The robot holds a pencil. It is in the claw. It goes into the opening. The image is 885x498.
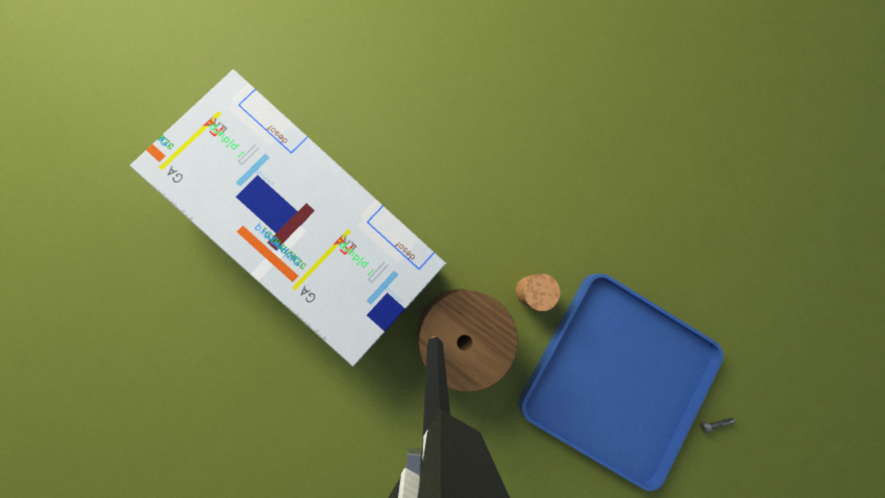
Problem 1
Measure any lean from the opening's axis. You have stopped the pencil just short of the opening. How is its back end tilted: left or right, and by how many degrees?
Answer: Left, 4°
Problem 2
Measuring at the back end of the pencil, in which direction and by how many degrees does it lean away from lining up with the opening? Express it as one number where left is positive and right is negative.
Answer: +4°
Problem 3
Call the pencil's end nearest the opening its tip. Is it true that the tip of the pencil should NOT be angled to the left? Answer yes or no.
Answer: no
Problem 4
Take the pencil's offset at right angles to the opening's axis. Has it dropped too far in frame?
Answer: No
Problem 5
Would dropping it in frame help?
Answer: Yes
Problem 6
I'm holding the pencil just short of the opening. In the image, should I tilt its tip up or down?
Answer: Down
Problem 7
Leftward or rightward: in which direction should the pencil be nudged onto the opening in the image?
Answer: Rightward
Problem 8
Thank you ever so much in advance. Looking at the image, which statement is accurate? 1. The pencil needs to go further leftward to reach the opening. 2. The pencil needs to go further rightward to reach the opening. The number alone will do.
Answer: 2
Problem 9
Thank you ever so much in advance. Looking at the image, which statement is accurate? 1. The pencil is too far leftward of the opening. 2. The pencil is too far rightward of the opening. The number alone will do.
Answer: 1
